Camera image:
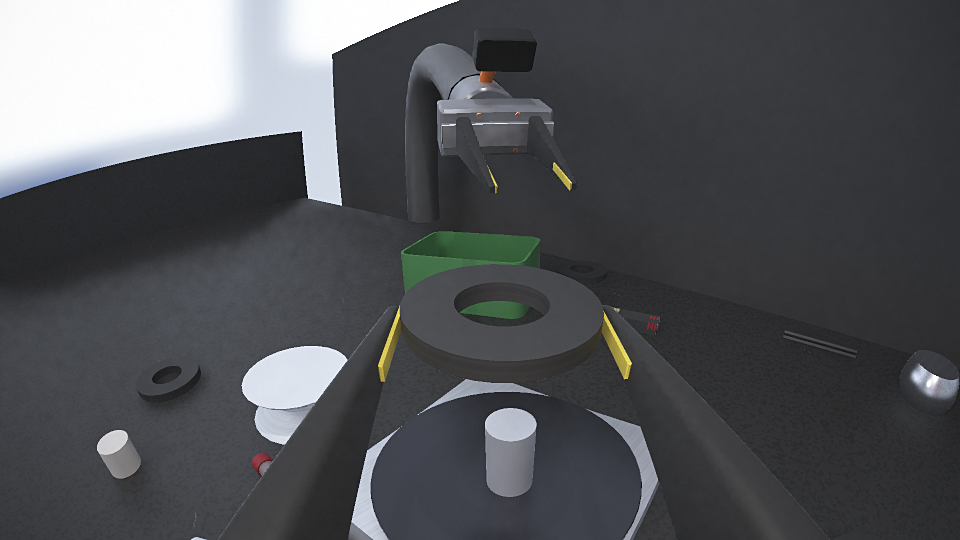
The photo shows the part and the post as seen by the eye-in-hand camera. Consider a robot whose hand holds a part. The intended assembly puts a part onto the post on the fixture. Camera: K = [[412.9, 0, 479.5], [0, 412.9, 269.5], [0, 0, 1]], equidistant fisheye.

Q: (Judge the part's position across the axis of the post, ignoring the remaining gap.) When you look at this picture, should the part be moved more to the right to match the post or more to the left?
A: right
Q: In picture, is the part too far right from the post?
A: No
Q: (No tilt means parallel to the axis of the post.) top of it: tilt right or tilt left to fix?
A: left
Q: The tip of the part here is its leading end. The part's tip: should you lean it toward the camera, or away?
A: toward
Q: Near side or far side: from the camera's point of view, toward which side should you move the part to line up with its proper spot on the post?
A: Far side
